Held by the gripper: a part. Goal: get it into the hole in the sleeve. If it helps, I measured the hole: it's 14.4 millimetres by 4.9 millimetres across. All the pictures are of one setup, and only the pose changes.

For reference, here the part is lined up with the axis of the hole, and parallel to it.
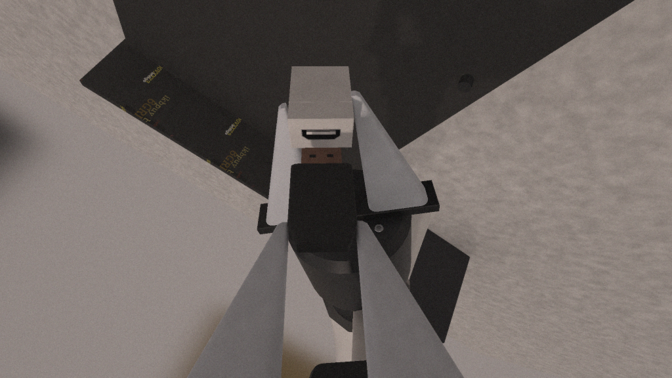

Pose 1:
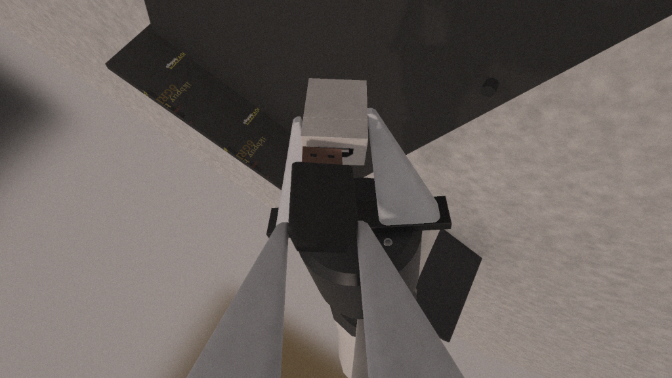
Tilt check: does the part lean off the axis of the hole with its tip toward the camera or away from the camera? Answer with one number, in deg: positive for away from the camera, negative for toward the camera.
2

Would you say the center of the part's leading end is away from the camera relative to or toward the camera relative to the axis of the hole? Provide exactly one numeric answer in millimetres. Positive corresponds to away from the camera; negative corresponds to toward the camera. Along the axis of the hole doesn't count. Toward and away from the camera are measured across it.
-2.7

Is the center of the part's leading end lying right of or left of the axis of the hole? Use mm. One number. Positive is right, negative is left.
-4.6

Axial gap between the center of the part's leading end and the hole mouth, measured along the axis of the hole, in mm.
2.7 mm

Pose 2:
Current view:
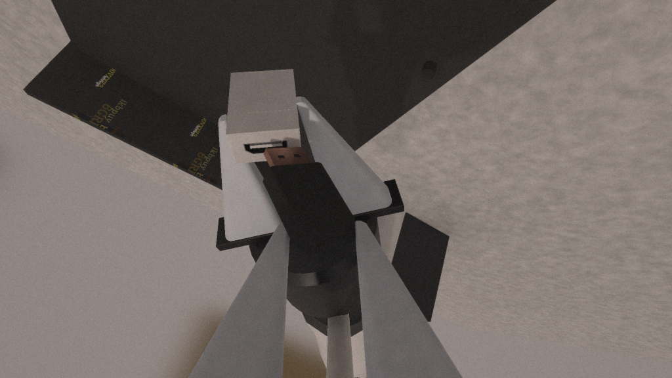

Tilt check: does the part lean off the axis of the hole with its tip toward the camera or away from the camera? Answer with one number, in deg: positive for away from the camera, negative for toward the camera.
-4

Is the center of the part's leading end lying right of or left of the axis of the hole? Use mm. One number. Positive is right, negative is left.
5.3

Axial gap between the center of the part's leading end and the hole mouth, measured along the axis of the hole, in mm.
2.6 mm

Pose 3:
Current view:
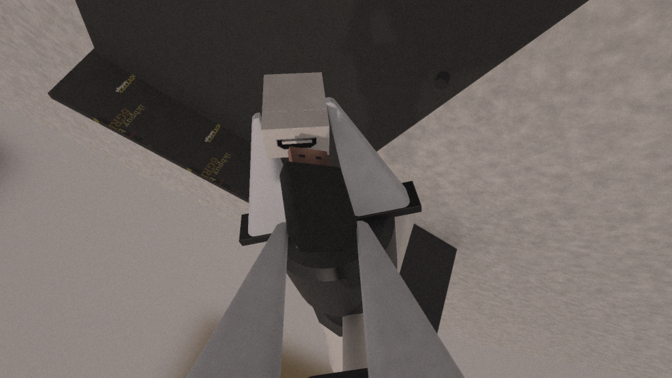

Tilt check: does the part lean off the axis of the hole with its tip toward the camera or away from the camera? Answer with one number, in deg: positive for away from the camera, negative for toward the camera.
0

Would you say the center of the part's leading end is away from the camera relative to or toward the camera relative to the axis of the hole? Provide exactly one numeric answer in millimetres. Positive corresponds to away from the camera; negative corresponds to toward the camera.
-0.6

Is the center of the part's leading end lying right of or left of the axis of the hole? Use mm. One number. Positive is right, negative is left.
3.2

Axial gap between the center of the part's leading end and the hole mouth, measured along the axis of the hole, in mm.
5.5 mm

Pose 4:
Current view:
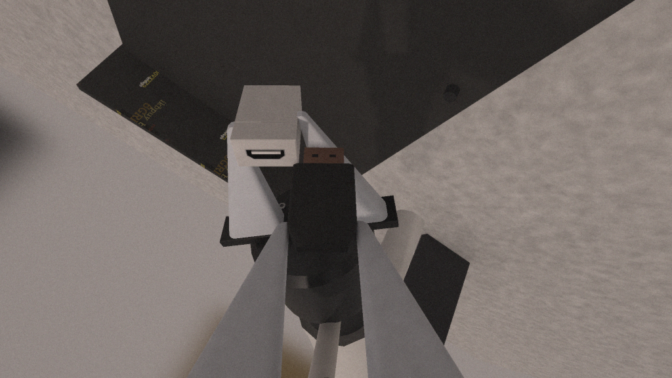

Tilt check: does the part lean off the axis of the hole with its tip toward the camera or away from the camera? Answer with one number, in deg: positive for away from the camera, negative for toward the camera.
-1

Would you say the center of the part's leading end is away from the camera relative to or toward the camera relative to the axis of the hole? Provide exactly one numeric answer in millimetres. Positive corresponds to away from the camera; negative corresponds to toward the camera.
-9.3

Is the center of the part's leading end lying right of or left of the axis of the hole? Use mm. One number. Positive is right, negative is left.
21.5

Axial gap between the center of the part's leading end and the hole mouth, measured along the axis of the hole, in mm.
4.7 mm

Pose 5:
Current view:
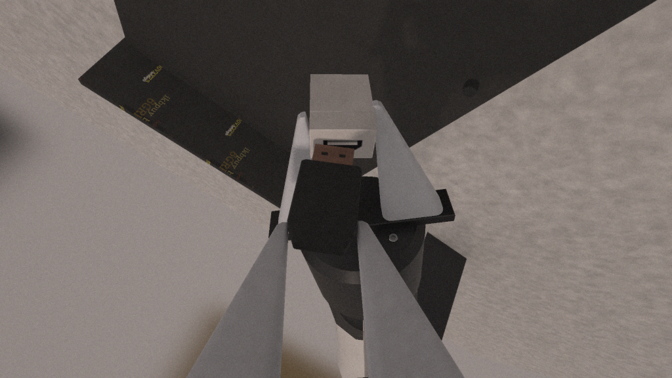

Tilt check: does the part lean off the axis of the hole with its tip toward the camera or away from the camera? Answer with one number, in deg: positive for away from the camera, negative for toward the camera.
-2

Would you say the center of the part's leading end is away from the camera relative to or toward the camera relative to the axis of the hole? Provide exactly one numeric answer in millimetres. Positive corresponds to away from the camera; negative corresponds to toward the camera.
-1.8

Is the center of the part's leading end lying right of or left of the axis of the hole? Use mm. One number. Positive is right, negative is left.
-3.0

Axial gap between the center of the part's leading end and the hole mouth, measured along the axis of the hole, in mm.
4.0 mm

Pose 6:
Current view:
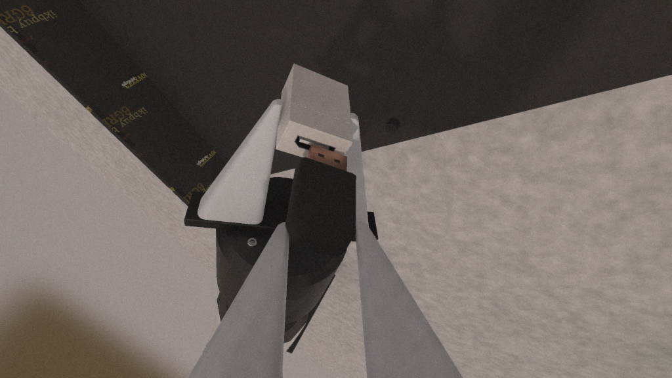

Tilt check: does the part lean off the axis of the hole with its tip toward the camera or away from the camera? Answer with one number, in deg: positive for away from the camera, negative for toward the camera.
2

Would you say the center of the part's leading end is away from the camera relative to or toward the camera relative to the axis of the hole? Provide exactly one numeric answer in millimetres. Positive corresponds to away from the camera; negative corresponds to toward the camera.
3.1

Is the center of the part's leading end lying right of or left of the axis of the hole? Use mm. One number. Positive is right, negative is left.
4.7

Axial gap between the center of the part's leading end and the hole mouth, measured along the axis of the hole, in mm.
0.8 mm
